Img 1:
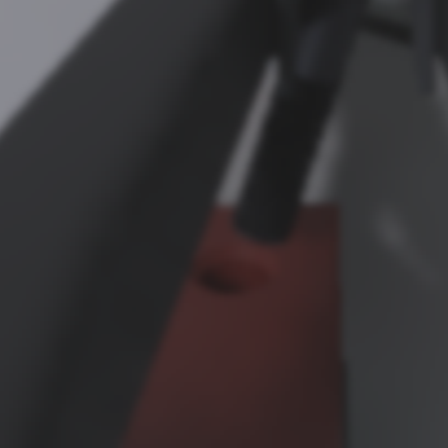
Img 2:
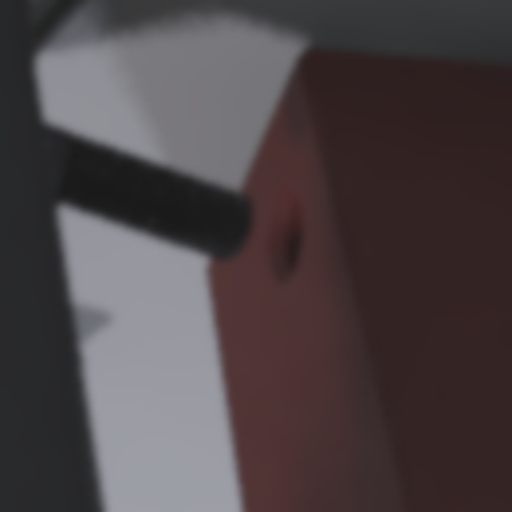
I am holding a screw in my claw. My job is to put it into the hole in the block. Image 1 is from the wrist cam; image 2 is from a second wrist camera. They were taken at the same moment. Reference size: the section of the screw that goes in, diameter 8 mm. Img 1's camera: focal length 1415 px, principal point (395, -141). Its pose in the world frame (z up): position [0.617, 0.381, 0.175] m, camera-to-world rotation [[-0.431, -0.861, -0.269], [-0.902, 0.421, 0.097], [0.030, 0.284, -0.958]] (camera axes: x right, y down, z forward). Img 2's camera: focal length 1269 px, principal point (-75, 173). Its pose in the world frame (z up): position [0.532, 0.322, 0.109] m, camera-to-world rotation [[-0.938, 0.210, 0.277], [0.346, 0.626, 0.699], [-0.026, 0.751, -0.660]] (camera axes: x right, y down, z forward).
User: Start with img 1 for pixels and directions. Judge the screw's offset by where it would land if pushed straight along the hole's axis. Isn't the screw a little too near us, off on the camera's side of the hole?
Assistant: Yes

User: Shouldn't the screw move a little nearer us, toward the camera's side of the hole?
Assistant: No

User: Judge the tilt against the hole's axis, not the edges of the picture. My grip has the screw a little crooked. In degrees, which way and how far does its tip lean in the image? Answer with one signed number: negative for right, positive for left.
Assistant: 18°
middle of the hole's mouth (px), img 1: (234, 268)
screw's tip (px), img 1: (260, 229)
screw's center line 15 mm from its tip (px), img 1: (296, 118)
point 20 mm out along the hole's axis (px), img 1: (228, 121)
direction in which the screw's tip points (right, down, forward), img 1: [-0.30, 0.93, 0.21]
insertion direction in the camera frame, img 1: [0.00, 0.96, 0.28]
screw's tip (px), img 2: (235, 228)
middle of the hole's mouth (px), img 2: (285, 234)
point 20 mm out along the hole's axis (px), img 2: (105, 220)
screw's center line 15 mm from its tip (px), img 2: (110, 184)
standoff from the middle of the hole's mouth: 7.0 mm
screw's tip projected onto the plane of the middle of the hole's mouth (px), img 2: (299, 234)
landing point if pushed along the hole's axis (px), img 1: (261, 280)
